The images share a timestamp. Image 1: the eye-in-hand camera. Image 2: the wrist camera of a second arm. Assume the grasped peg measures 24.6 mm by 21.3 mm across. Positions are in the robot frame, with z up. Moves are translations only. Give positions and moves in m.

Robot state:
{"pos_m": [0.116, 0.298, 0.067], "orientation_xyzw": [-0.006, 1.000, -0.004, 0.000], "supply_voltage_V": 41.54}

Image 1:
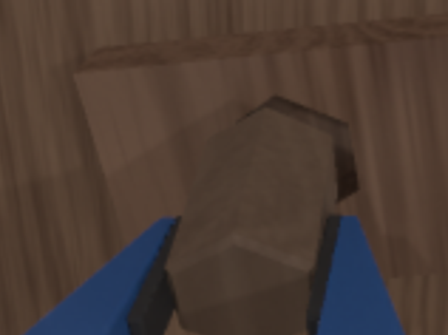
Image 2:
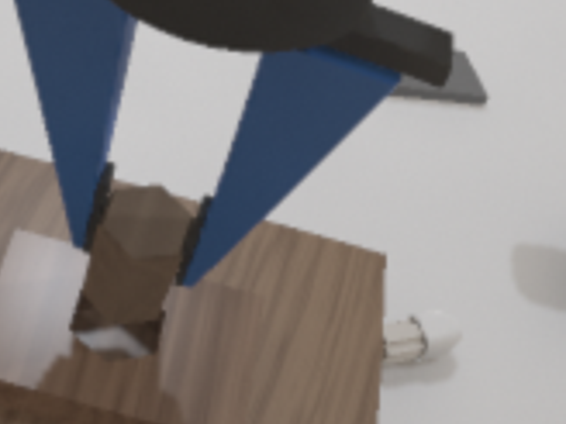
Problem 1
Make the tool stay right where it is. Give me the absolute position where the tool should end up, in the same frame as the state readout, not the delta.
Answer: [0.116, 0.298, 0.067]

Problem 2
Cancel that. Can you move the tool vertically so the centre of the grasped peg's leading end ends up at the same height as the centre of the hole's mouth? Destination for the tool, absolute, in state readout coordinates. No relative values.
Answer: [0.116, 0.298, 0.059]
